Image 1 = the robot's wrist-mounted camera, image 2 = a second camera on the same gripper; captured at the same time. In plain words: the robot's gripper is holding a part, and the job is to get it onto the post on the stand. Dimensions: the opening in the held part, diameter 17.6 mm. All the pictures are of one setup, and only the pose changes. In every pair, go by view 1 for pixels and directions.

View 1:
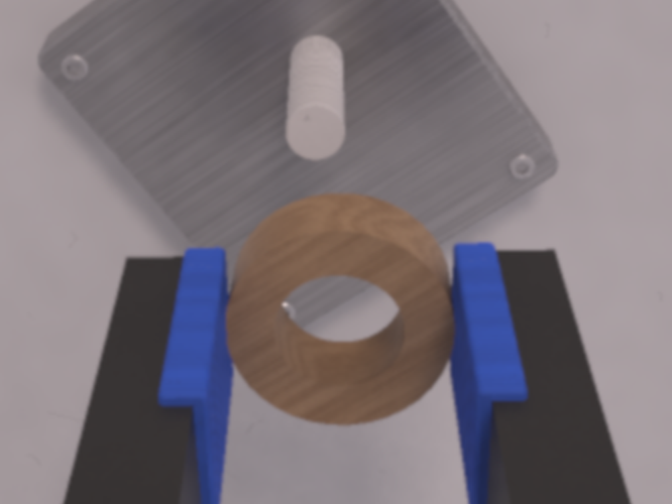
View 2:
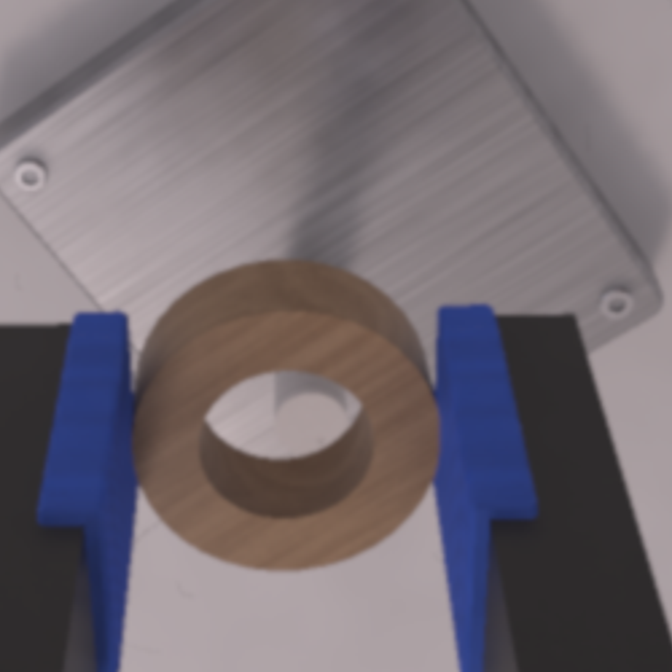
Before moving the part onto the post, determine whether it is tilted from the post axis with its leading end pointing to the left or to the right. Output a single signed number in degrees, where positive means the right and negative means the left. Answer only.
2
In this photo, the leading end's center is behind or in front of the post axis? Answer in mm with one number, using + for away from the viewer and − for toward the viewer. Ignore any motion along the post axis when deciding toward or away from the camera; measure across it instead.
16.0
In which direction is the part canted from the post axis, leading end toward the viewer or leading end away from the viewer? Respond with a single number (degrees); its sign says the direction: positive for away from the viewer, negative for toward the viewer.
0
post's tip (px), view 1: (315,133)
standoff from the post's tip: 18.1 mm

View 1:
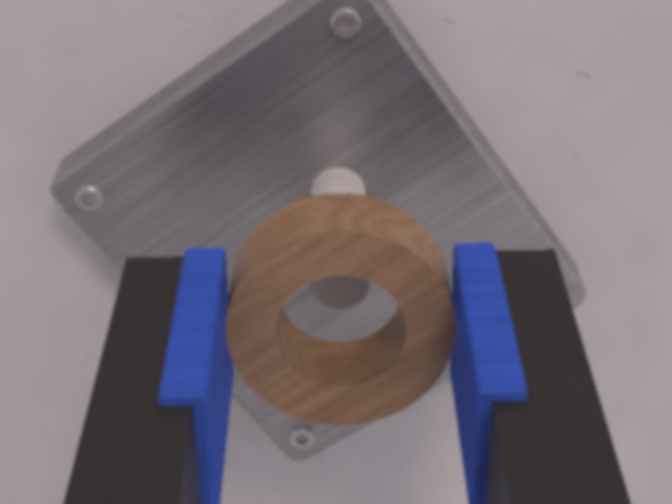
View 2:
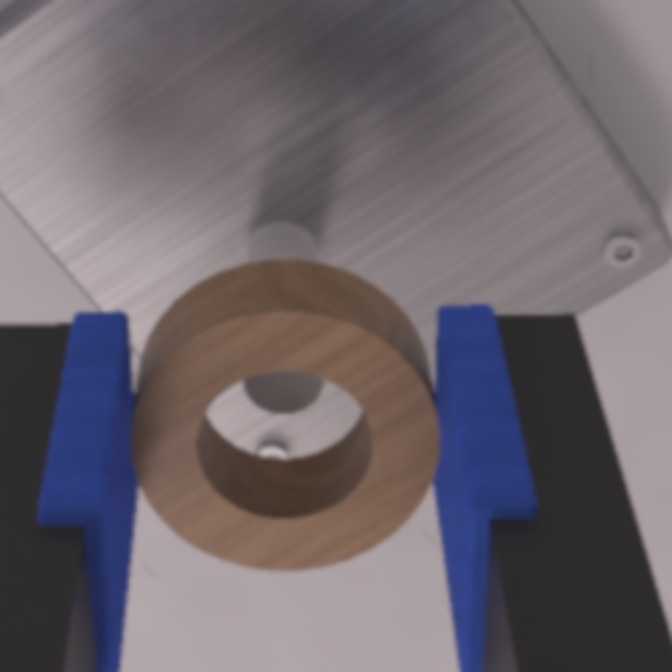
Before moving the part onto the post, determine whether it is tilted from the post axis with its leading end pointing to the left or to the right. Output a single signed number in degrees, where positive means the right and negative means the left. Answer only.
0
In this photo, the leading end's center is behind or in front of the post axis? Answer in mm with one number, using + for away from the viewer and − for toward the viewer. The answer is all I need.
0.0
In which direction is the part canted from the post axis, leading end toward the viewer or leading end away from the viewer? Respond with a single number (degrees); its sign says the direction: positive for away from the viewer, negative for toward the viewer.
0
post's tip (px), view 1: (339,283)
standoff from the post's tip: 1.7 mm

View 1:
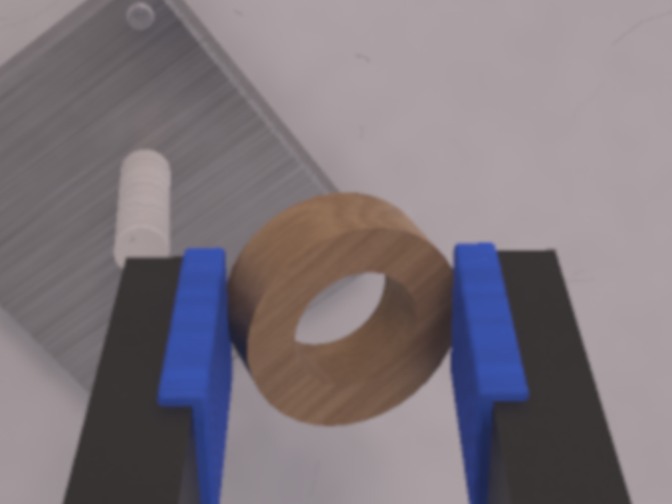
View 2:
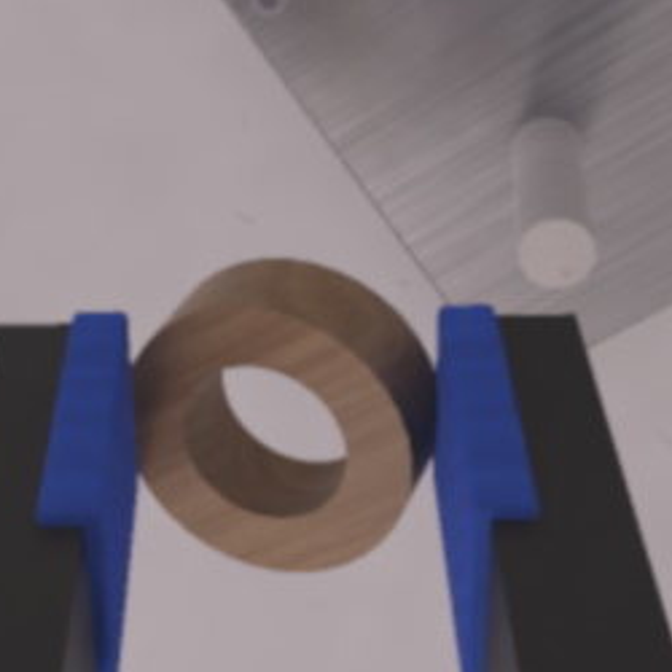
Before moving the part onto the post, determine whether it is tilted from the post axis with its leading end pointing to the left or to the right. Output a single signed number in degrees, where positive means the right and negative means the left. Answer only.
-15
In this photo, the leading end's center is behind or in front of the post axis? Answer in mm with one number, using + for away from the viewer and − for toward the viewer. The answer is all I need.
-4.8
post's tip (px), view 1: (141,252)
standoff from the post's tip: 23.2 mm

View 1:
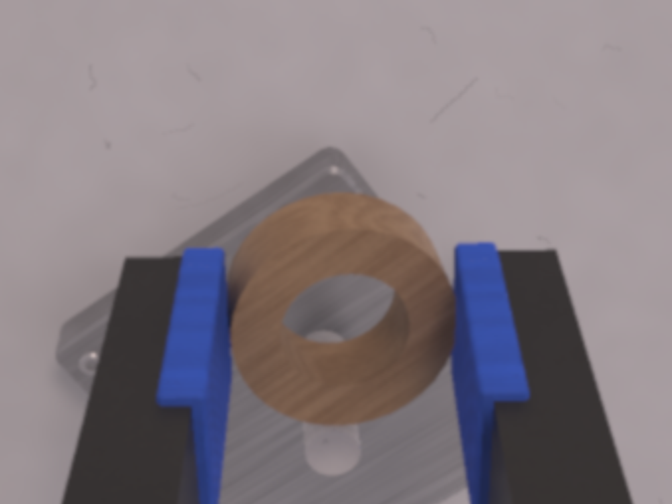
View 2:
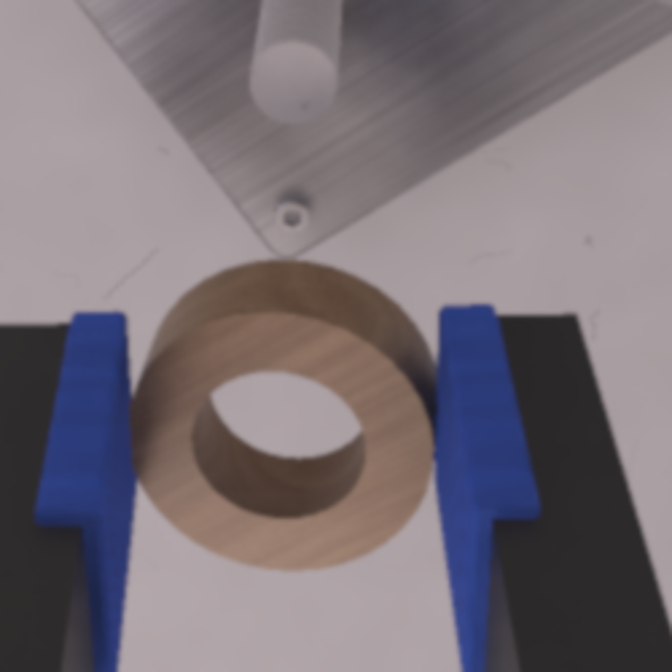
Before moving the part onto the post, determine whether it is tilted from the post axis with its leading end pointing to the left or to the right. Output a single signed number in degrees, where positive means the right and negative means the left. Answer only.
-5
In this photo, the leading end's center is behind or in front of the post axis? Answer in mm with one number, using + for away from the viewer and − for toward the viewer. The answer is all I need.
-32.2
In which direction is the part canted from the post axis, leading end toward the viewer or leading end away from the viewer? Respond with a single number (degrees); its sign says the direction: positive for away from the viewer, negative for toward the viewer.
0
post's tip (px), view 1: (333,453)
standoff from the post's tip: 4.7 mm

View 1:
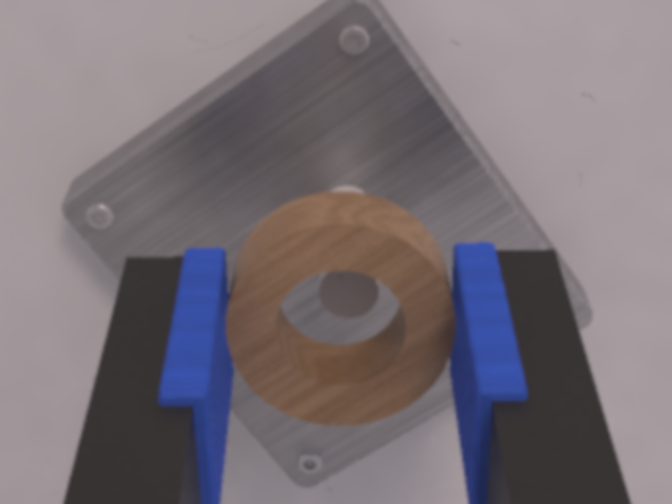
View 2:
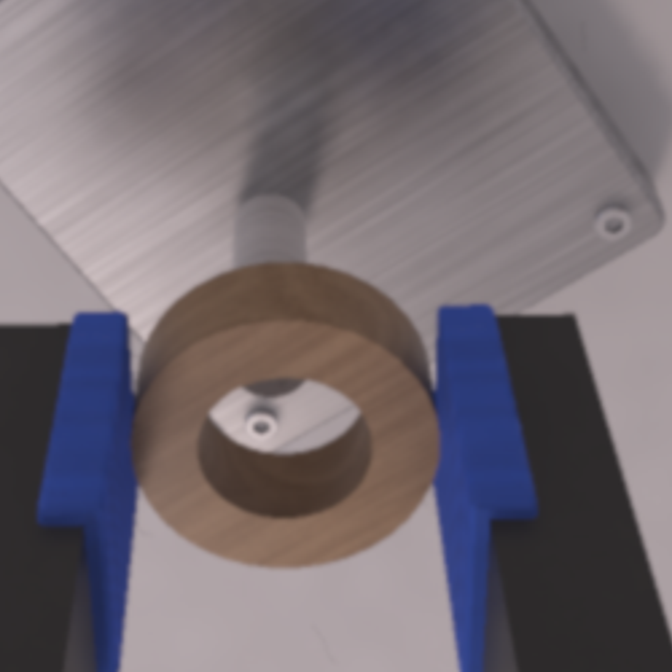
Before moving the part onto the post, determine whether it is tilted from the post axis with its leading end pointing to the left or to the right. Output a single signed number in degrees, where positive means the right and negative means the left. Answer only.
0
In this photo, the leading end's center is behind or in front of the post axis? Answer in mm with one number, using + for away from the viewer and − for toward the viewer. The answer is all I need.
-1.3
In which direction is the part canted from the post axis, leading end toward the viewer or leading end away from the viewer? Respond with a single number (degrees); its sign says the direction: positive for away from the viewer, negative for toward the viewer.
0
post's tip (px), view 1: (348,292)
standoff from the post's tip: 2.1 mm
